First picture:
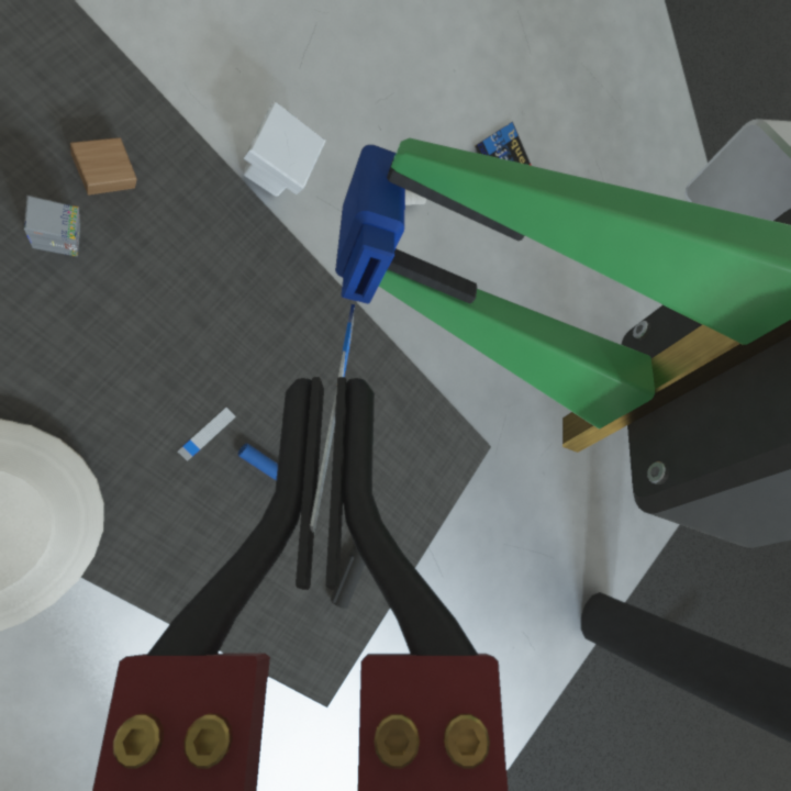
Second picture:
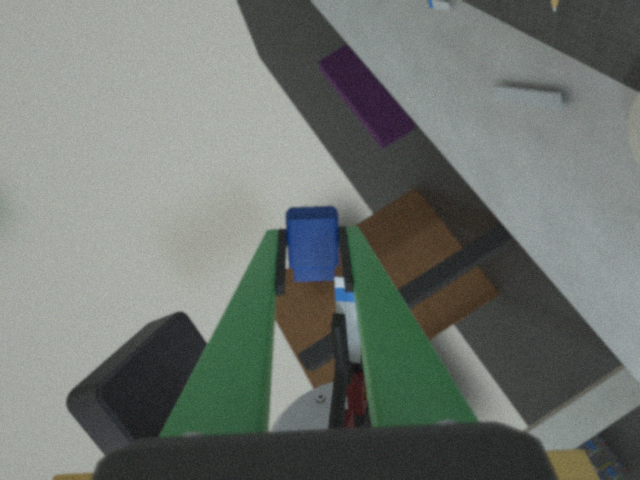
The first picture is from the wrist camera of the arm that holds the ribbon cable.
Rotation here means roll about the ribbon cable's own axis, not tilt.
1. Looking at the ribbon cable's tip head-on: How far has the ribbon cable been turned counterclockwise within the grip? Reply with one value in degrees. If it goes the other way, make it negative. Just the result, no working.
8.3
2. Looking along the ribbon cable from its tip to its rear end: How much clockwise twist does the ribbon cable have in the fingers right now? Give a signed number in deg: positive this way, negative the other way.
-8.3
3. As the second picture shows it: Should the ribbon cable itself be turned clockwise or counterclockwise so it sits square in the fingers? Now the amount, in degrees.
8.3 deg clockwise
